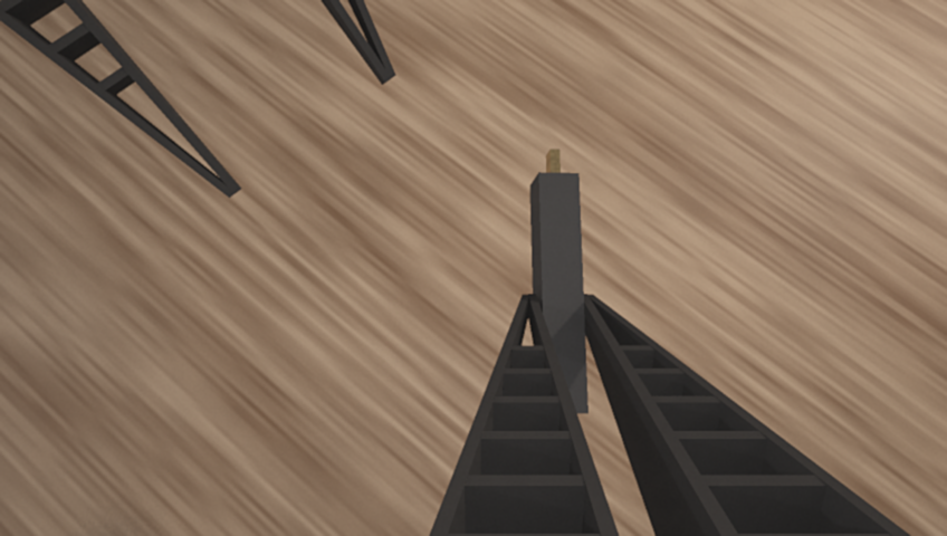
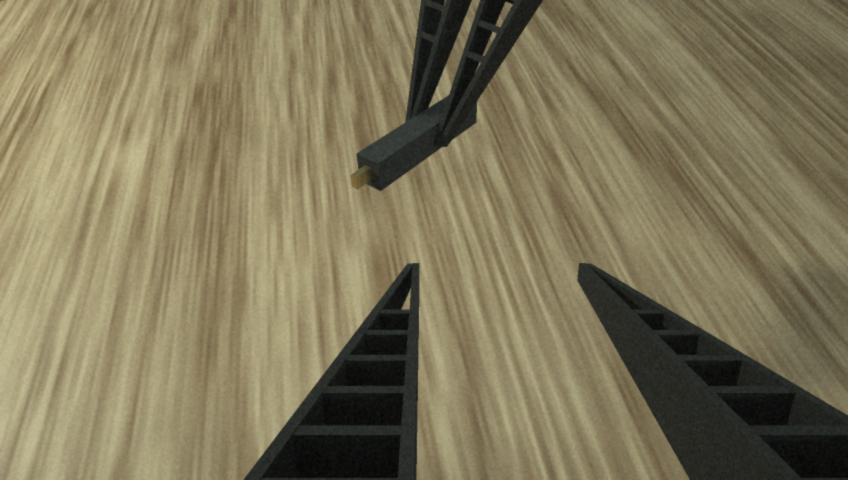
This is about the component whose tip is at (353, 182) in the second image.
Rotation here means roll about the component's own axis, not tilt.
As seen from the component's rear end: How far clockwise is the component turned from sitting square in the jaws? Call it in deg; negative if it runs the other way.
+6
